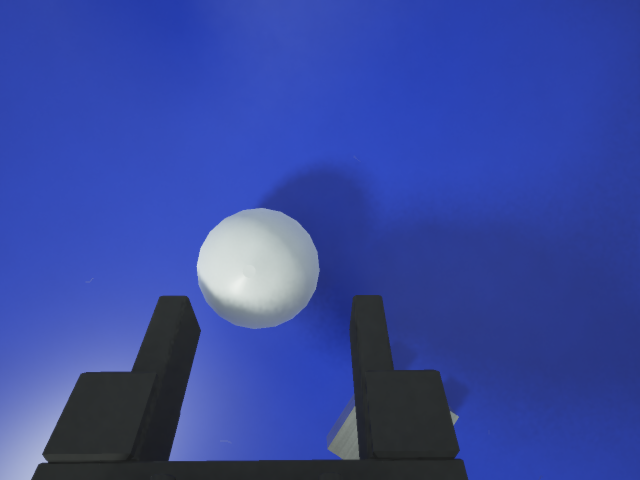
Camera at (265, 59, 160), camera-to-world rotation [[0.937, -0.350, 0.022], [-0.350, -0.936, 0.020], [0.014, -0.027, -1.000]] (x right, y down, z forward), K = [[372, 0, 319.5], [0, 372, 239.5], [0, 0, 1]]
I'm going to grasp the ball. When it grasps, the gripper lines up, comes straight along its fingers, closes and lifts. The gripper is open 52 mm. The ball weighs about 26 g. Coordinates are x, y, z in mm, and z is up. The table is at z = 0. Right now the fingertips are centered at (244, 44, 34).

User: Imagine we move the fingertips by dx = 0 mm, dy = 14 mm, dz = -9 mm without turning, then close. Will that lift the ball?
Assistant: Yes.

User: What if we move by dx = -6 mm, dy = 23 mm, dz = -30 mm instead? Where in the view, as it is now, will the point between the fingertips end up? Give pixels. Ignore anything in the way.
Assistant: (248, 253)

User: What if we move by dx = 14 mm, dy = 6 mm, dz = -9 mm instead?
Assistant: (306, 278)

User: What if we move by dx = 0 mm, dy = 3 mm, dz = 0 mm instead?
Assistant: (269, 303)

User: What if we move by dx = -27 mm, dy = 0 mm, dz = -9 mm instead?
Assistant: (206, 335)

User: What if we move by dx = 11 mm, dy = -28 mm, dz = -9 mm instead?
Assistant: (331, 370)
